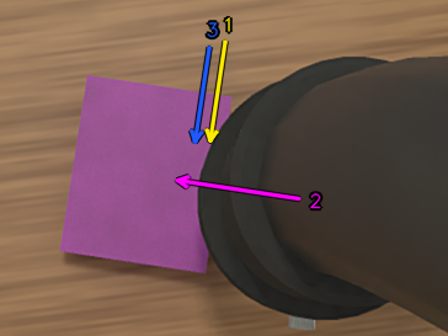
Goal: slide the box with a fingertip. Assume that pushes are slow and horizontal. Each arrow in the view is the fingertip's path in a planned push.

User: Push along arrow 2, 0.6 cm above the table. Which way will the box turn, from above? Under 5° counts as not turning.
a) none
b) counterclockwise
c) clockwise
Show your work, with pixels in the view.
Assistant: The push goes from (299, 198) to (177, 180).
In the view, it goes mostly left.
The center of mass is at (146, 176).
The push's line passes through the center of mass.
Pushing left, through the center of mass, slides it with almost no turn.
Answer: a
